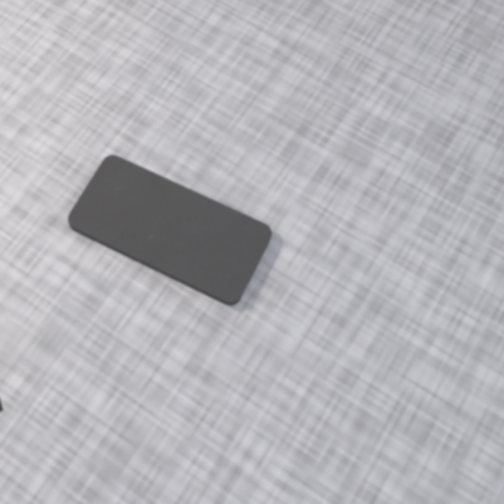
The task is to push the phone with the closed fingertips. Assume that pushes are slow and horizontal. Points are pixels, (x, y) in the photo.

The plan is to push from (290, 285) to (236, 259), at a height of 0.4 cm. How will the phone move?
It slides along with almost no turn.
